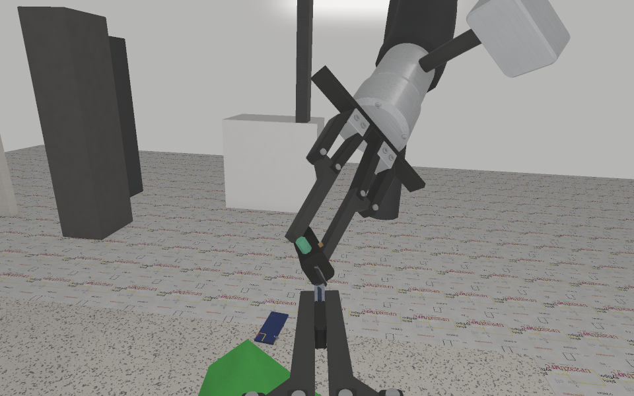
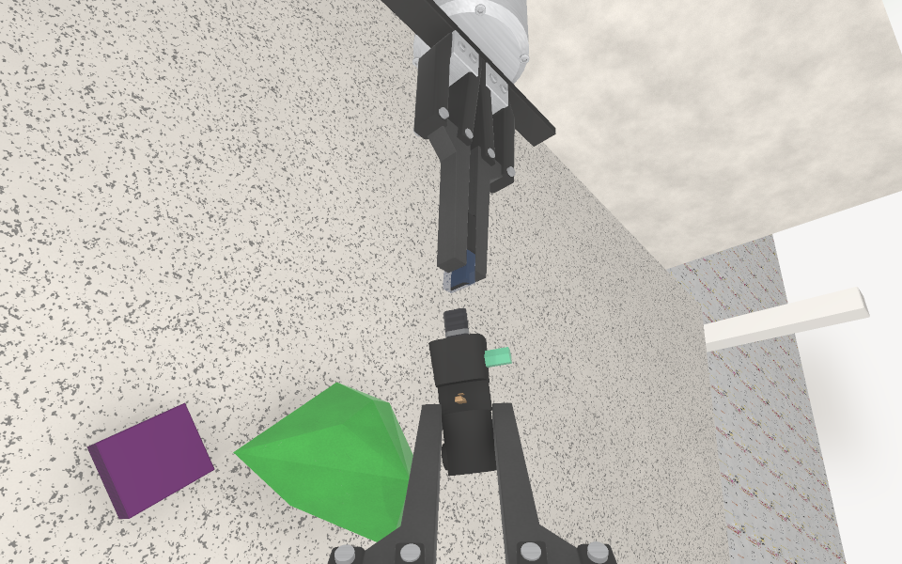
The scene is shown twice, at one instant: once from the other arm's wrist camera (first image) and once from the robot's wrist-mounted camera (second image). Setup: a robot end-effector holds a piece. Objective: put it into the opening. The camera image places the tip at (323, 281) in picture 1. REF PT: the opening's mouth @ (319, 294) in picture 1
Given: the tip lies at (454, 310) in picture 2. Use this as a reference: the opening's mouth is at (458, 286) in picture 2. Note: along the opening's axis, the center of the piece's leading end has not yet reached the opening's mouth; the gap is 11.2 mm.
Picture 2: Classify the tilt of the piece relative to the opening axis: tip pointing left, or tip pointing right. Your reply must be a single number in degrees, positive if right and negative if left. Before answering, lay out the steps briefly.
Tip at (454, 310)
50 mm back along its center line: (470, 453)
If it were straight, that would be at (447, 450)
The difference has a component of 24.2 px right
At about 3.11 px/mm, that's 24.2 / 3.11 = 7.8 mm
Its tail end leans asin(7.8 / 50) = 9° that way, so its tip points left
Answer: -9

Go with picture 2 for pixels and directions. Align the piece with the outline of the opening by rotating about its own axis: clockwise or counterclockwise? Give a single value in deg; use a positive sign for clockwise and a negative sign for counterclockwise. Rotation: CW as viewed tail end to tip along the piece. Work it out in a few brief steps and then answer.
Across its tip, its midline runs from (442, 312) to (465, 307)
Matched to the opening, that would run from (445, 313) to (462, 306)
So it's rolled about 28° clockwise
Answer: -28

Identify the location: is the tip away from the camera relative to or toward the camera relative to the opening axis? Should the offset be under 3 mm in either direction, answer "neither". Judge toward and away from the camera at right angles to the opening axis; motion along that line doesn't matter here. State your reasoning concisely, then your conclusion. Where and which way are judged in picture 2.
Picture 2: tip at (454, 310), opening at (458, 286)
Picture 1: tip at (323, 281), opening at (319, 294)
Let g be the gap along the axis, d the offset away from picture 2's camera, and s the offset to the right in picture 2
s ≈ -1.3 mm
In picture 2 it looks 8.8 mm out along the axis: 0.86 g + 0.5 d = 8.8
In picture 1 it looks 6.7 mm out along the axis: 0.58 g - 0.57 d + 0.59 s = 6.7
Solving: g = 11.2 mm, d = -1.7 mm
Answer: neither

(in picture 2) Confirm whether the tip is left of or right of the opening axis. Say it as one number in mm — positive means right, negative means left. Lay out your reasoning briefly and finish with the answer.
Tip at (454, 310), opening at (458, 286)
Gap along the axis ≈ 11.2 mm
Pushed straight in, it lands at (455, 283)
Its miss has a component of 3.4 px left
Scale that way ≈ 2.66 px/mm
Offset = 3.4 / 2.66 = 1.3 mm
Answer: -1.3

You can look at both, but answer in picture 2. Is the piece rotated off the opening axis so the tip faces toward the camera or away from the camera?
toward

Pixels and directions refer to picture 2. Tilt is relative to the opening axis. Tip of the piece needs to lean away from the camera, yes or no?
Yes
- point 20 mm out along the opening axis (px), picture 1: (319, 272)
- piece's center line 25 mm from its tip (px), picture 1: (313, 257)
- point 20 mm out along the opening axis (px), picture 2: (456, 334)
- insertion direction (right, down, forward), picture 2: [0.05, -0.86, 0.51]
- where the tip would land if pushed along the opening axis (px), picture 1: (323, 293)
